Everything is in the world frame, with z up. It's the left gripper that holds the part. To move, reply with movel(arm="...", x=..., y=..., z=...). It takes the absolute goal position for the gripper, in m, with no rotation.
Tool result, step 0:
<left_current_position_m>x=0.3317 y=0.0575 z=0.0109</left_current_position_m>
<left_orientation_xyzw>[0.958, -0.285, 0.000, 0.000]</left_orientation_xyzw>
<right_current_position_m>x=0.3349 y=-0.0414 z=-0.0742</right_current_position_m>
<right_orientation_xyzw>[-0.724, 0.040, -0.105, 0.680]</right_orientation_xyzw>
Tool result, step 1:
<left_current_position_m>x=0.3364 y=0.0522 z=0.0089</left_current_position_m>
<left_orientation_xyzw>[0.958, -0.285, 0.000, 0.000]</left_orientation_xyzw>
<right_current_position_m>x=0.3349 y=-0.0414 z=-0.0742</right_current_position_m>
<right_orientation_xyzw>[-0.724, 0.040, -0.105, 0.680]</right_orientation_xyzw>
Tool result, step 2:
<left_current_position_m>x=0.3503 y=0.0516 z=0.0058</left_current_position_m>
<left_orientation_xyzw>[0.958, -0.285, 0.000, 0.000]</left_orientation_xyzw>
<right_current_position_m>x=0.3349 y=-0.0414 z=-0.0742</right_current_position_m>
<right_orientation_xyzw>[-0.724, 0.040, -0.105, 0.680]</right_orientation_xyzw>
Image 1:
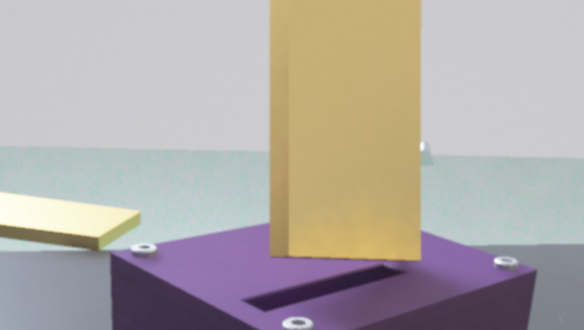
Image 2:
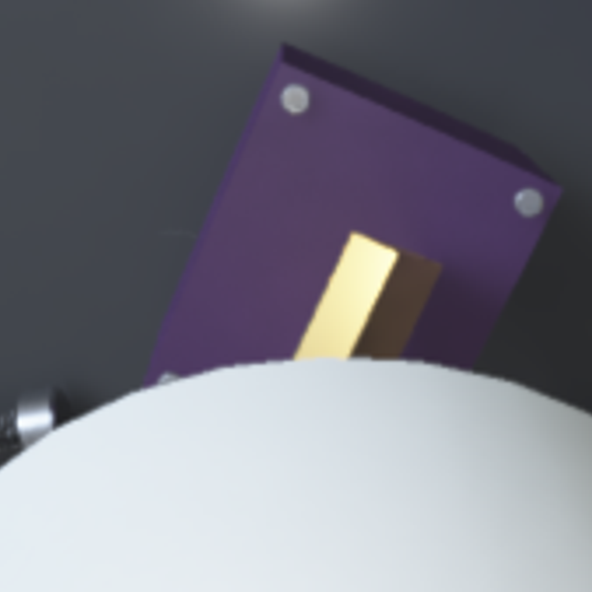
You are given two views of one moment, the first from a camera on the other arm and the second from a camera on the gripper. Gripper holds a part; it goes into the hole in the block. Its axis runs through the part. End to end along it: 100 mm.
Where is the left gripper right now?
x=0.3503 y=0.0516 z=0.0058
